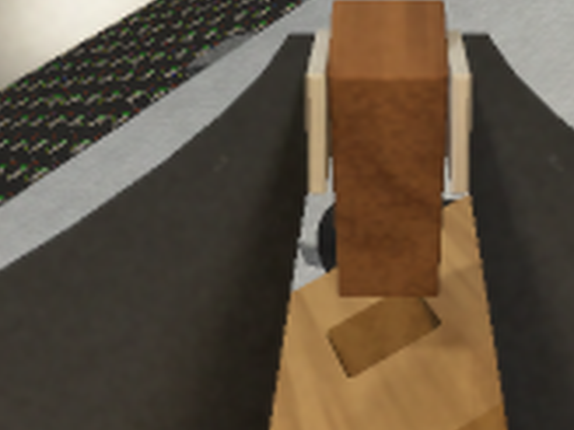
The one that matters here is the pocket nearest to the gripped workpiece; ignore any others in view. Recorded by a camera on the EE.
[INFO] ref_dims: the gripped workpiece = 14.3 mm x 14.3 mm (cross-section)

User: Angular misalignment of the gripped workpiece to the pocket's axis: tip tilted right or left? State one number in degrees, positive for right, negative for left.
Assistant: -15
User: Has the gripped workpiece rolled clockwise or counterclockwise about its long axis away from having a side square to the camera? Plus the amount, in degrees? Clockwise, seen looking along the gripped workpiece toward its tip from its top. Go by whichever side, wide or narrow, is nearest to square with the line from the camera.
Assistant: 0 deg
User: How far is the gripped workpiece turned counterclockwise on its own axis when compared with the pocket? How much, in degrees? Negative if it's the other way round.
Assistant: -22
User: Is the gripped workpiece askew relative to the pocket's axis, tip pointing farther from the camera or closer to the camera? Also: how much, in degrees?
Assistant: 30 deg farther
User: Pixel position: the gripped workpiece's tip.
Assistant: (388, 257)
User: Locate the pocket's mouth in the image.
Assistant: (382, 328)
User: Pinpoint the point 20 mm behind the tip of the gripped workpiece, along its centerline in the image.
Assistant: (388, 165)
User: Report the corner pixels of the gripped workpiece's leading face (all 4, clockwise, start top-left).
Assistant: (341, 218), (435, 218), (438, 299), (338, 299)
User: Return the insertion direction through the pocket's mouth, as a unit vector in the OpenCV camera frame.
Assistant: [0.39, 0.89, 0.21]
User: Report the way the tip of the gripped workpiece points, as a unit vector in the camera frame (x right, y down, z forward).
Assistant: [0.00, 0.80, 0.61]
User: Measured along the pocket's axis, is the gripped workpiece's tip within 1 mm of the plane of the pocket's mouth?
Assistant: No
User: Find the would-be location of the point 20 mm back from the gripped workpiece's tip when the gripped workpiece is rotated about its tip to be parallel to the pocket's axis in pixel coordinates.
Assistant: (333, 140)
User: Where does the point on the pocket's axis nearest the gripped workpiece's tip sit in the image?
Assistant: (356, 274)
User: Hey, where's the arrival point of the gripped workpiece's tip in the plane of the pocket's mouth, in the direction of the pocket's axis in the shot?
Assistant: (413, 310)
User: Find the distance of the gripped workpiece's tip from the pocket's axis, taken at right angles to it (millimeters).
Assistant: 5
